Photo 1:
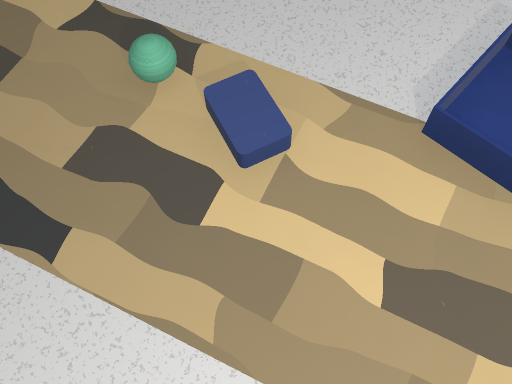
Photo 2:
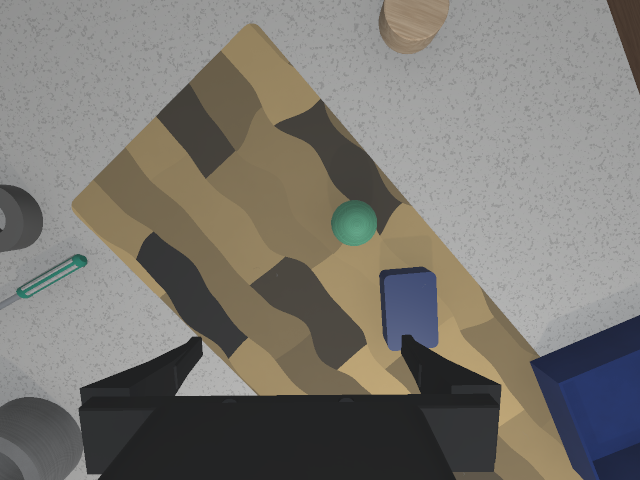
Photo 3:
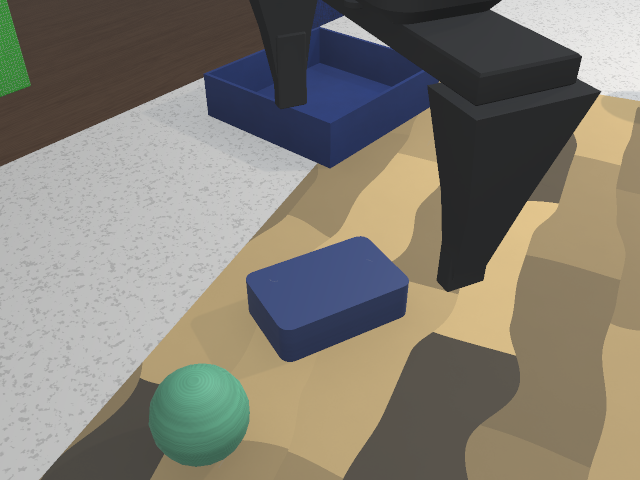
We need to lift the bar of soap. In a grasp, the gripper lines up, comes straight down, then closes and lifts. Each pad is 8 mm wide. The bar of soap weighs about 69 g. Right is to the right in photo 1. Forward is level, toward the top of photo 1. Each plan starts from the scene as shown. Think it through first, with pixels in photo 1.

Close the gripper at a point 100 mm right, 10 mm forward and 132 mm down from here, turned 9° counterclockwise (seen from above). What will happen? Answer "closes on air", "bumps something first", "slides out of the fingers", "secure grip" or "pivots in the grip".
Open fingertips: [191, 133] and [290, 82]
Their height above the table: 19 mm
Way in: clear.
The fingers overlap it by 3 mm from their tips.
Width at the pads: 50 mm
Once gripped, the pads press on it about 5° from head-on.
Weight: about 69 g
Center of mass: [247, 117], 6 mm horizontally from the middle of where it's gripped
The pads can hold that.
Answer: secure grip

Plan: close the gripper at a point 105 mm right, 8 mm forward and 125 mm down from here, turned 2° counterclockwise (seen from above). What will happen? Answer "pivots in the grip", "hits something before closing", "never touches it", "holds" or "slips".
Open fingertips: [193, 124] and [301, 84]
Their height above the table: 26 mm
Way in: clear.
Between the pads: nothing. They close 3 mm short of it.
Answer: never touches it

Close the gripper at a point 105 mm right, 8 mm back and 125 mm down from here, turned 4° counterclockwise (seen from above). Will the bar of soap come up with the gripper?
Open fingertips: [193, 142] and [301, 97]
Their height above the table: 26 mm
Way in: clear.
Between the pads: nothing. They close 3 mm short of it.
Answer: No

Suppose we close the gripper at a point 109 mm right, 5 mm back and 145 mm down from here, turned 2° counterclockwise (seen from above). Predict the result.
Open fingertips: [199, 151] and [304, 111]
Their height above the table: 6 mm
Way in: clear.
The fingers overlap it by 17 mm from their tips.
Width at the pads: 49 mm
Once gripped, the pads press on it head-on.
Weight: about 69 g
Center of mass: [247, 117], 11 mm horizontally from the middle of where it's gripped
The pads can hold that.
Answer: It's held firmly, and lifts cleanly.
